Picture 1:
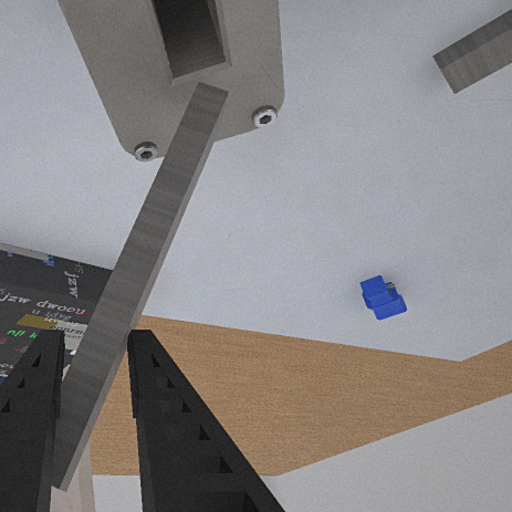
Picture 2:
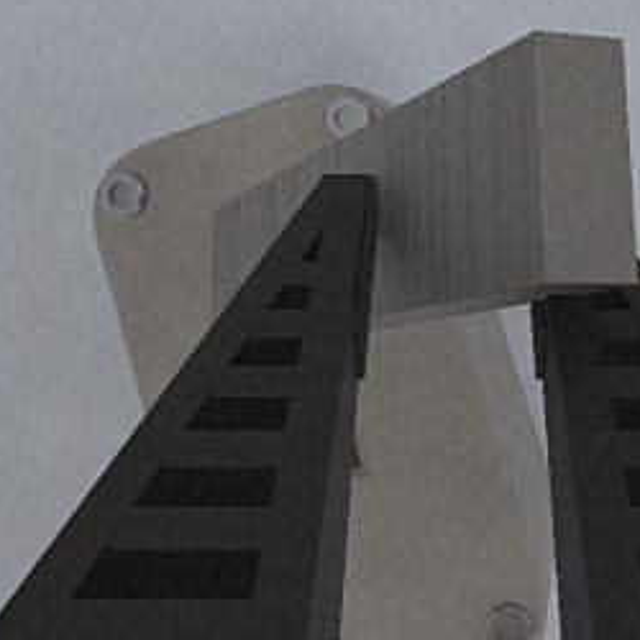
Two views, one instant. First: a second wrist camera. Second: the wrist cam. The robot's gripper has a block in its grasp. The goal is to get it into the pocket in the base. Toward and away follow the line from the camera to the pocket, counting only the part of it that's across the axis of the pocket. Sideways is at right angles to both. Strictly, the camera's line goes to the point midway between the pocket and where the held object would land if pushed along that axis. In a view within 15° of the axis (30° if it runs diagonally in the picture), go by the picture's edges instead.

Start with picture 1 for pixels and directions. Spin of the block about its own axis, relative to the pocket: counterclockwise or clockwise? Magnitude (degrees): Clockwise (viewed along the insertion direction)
clockwise, 18 degrees
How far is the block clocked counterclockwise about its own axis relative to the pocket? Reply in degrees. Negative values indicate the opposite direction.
-18
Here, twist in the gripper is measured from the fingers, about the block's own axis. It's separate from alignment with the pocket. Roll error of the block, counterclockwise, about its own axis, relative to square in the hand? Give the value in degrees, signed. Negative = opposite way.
2
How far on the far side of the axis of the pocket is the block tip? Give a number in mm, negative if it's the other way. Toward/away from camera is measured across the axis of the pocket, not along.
15
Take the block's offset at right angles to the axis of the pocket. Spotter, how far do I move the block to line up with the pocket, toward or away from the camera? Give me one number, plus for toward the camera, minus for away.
+15 mm
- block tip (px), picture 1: (208, 110)
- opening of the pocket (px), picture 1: (191, 35)
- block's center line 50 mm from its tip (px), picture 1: (122, 306)
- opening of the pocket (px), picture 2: (288, 396)
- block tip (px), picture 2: (240, 279)
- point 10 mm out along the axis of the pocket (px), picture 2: (269, 409)
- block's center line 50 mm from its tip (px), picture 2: (391, 225)
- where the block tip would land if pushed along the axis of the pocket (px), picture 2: (254, 275)
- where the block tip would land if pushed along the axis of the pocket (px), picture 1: (202, 88)
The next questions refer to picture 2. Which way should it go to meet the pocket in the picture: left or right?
Right
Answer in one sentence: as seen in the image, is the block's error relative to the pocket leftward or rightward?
Its error is leftward.
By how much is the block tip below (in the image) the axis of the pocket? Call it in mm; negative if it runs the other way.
-15
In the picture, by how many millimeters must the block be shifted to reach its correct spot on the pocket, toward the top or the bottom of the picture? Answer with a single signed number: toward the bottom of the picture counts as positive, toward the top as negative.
+15 mm
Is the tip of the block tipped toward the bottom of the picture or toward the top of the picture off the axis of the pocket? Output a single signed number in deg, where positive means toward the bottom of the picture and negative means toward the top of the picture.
9
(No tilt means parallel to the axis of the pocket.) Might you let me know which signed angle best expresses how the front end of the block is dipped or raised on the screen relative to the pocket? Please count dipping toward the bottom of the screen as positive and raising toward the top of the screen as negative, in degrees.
+9°
